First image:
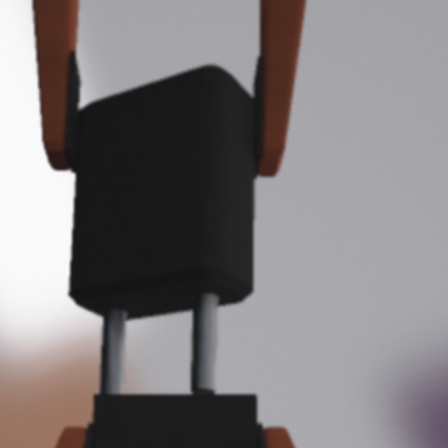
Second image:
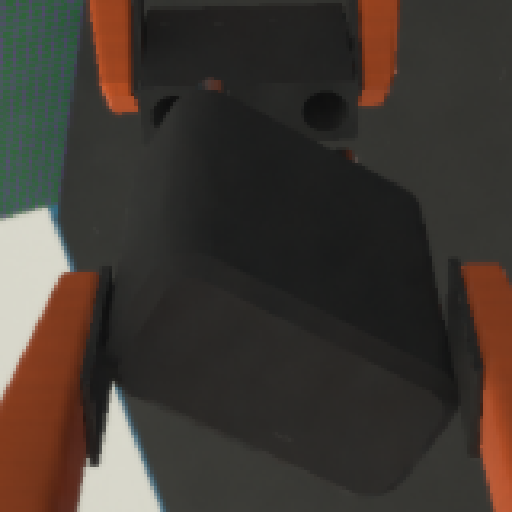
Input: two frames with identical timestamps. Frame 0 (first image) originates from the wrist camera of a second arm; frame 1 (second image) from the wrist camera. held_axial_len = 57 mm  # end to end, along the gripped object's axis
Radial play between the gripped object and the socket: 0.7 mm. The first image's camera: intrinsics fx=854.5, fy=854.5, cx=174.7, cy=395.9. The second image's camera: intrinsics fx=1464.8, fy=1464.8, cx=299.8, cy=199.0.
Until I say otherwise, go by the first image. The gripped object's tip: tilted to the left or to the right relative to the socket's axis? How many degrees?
2 degrees left
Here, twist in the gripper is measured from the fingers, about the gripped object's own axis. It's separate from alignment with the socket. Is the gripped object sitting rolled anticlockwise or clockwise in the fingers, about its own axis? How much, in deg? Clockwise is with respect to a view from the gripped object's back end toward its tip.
31 degrees clockwise
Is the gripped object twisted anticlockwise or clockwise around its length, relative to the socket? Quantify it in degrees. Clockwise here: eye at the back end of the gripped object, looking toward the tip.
31 degrees clockwise
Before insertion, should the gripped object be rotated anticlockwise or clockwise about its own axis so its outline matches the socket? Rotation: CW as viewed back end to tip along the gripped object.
anticlockwise
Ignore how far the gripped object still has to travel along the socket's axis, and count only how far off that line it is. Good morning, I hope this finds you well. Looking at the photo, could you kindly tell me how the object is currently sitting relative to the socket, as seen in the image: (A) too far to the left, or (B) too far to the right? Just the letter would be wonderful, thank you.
A
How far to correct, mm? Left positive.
-3.4 mm
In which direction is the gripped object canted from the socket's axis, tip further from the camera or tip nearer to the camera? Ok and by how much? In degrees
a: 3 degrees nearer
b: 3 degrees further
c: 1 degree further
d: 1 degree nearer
b
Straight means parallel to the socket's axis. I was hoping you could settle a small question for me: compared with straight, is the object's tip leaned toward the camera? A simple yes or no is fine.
No
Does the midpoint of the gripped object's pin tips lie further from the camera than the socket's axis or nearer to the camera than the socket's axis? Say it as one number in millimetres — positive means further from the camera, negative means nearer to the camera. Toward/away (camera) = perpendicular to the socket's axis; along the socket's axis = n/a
+1.8
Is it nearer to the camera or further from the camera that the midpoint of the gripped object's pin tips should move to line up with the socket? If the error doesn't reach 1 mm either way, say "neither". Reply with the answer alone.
nearer
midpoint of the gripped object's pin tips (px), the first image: [155, 398]
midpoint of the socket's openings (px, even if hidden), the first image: [175, 400]
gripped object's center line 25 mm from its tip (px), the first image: [160, 262]
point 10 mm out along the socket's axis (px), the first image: [175, 344]
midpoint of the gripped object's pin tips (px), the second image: [277, 128]
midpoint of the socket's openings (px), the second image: [249, 113]
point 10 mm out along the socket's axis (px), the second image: [251, 153]
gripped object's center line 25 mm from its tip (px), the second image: [279, 224]
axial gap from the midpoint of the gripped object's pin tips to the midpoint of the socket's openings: 0.7 mm
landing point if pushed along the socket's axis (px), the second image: [277, 125]
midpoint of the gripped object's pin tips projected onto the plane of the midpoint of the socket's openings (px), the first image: [155, 402]
